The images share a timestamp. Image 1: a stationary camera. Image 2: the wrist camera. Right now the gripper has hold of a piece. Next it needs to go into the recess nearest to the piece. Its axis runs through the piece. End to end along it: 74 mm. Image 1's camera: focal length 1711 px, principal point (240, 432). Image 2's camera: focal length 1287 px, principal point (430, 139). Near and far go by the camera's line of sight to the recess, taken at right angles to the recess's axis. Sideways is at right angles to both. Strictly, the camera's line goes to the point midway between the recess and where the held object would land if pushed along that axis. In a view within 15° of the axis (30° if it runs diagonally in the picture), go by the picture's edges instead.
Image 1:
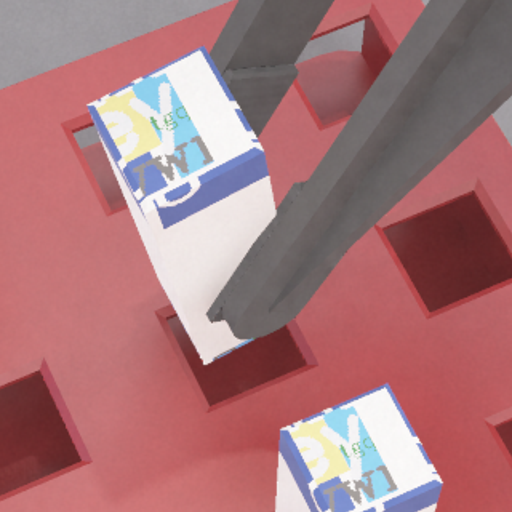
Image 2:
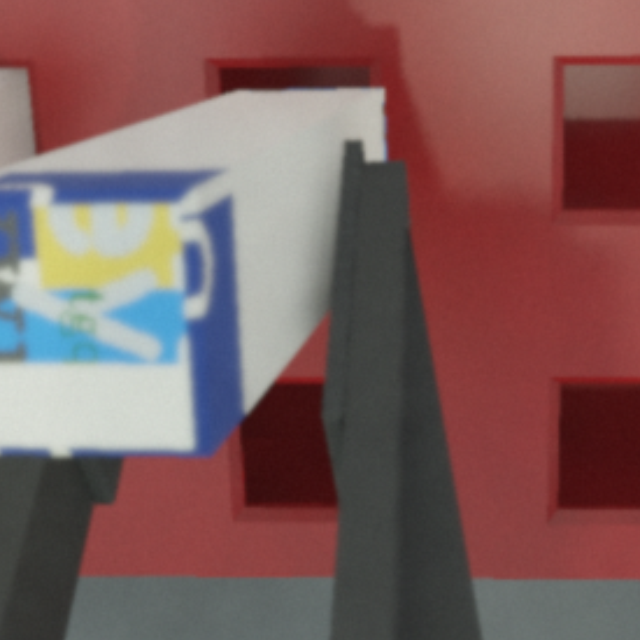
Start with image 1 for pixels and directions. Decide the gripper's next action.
Swing the piece's tail end 5.3° right and 8.6° farther from the camera, pivoting on its leading end. Shift the piece 1.5 mm right and 3.2 mm closer to the camera. Then guide it straight in.
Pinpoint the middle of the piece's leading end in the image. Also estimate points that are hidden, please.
(227, 299)
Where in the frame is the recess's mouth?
(236, 338)
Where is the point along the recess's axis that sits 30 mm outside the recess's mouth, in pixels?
(235, 258)
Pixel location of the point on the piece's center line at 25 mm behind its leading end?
(212, 251)
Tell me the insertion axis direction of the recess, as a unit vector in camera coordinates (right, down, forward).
[0.00, 0.39, 0.92]
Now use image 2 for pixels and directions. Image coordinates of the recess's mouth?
(295, 143)
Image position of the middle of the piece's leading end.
(314, 162)
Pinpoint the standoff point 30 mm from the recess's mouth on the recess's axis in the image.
(258, 220)
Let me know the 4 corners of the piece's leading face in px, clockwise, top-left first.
(246, 97), (377, 94), (382, 227), (253, 228)
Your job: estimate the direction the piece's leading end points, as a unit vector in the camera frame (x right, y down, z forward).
[0.13, -0.13, 0.98]
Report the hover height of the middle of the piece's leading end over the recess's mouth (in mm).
8.8
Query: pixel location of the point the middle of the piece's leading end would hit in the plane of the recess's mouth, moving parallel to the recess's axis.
(322, 142)
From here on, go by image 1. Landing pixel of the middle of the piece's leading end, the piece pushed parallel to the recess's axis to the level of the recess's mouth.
(227, 322)
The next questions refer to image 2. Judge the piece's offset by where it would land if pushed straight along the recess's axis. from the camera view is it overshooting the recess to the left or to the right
to the right
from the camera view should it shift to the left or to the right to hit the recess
to the left
